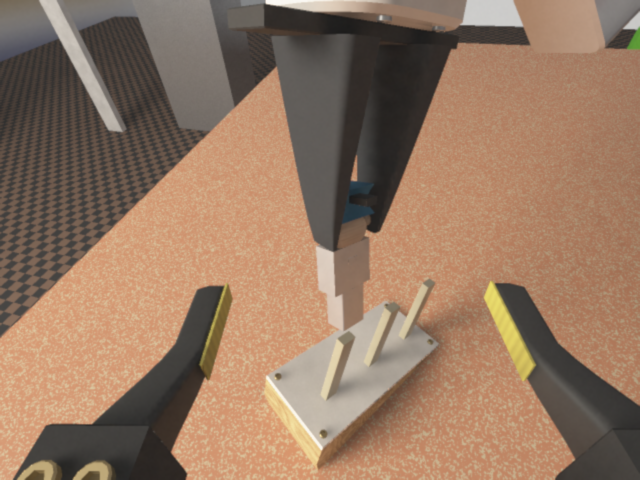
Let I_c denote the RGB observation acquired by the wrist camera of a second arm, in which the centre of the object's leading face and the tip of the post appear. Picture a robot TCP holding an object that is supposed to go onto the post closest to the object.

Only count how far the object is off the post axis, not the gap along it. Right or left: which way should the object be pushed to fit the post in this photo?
It should be pushed to the right.
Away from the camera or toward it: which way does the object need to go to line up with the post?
toward
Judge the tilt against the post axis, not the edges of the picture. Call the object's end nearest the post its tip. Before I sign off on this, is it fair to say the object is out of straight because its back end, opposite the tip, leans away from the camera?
Yes
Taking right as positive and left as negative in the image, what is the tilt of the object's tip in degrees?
16°
